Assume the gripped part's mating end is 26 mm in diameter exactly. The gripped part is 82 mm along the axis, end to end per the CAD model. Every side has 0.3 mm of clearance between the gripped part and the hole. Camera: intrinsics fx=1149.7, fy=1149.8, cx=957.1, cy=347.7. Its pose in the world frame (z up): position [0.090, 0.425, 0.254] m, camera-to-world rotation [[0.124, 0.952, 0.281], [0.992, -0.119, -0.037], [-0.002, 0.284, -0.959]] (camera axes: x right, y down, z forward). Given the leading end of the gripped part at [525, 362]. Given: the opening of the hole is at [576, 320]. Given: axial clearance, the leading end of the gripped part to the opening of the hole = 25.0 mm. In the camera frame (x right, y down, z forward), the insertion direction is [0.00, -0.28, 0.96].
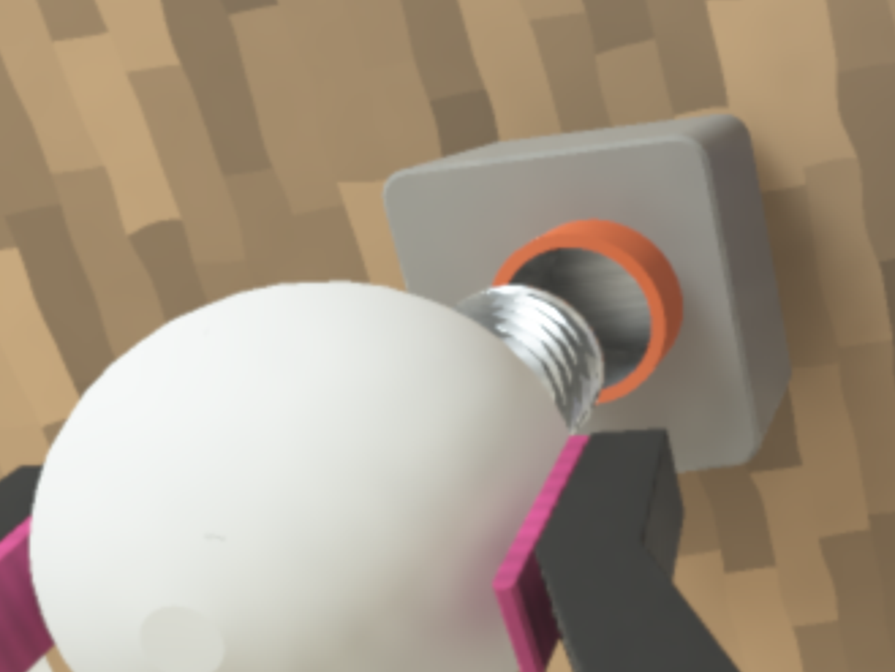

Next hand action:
It's lined up and straight, so push it straight in.
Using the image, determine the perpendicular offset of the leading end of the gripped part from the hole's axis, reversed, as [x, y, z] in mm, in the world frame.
[0.0, 0.0, 0.0]
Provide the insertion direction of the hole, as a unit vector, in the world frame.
[0.00, 0.00, -1.00]
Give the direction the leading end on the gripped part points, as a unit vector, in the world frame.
[0.00, 0.00, -1.00]
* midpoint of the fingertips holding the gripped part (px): [356, 490]
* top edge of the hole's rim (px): [569, 247]
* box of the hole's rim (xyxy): [501, 247, 651, 392]
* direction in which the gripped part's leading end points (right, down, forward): [0.00, -0.28, 0.96]
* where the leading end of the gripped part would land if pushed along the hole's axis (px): [576, 320]
